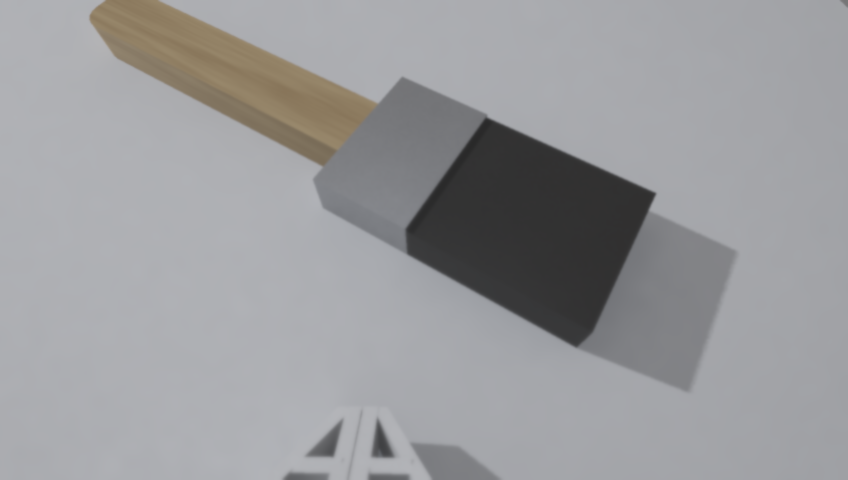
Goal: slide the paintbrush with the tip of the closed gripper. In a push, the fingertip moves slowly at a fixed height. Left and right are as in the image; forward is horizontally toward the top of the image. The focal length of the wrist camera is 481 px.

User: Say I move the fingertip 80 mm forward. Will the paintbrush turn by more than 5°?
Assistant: Yes

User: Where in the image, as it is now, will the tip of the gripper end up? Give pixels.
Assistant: (379, 117)

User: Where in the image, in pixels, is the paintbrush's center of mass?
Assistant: (367, 143)
